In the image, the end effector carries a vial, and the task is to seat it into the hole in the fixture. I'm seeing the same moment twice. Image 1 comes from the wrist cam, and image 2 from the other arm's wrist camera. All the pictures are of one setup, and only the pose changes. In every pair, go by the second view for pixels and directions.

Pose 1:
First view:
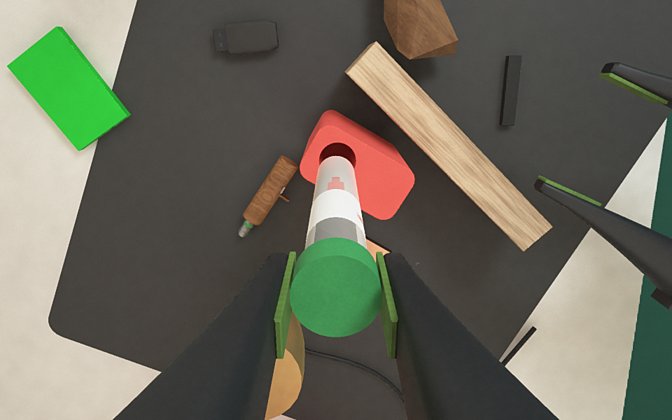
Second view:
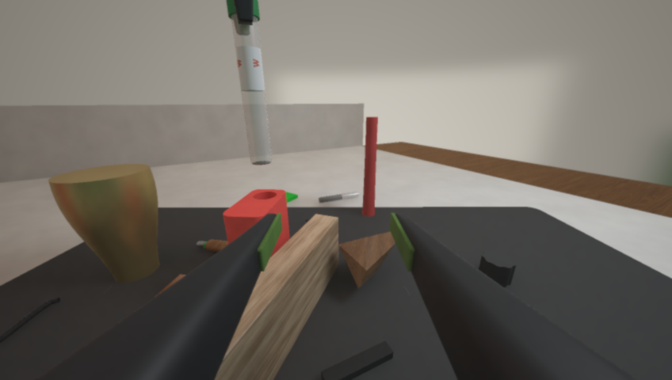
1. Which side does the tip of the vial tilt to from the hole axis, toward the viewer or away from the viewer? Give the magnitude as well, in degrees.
toward, 0.1°

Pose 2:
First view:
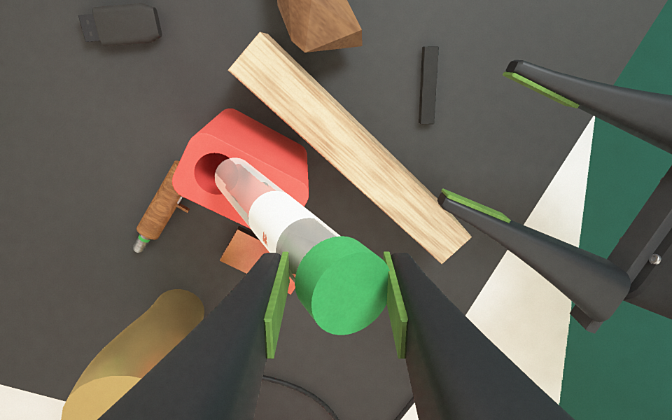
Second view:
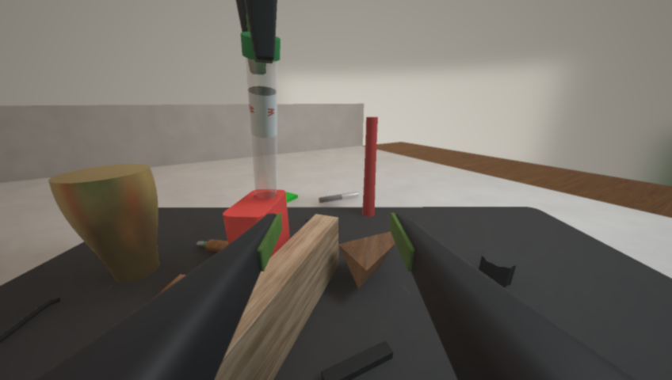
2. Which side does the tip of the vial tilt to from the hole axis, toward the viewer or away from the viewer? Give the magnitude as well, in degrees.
away, 21.6°

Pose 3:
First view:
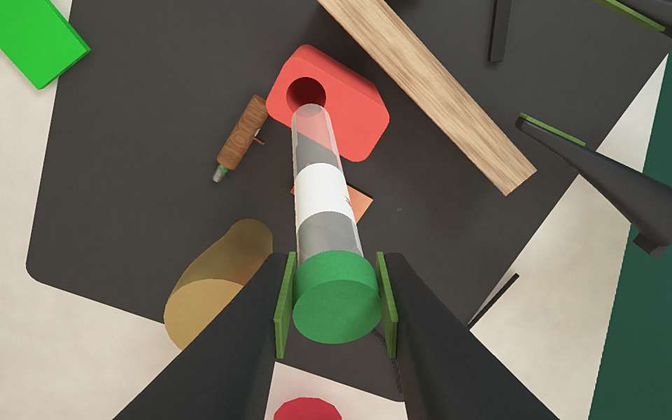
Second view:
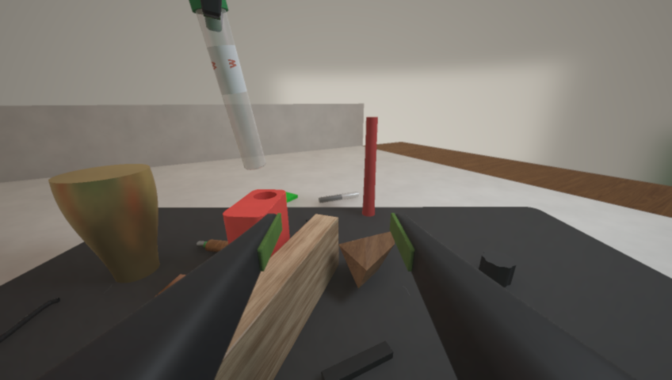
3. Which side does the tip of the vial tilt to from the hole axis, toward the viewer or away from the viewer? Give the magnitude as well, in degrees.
away, 6.6°
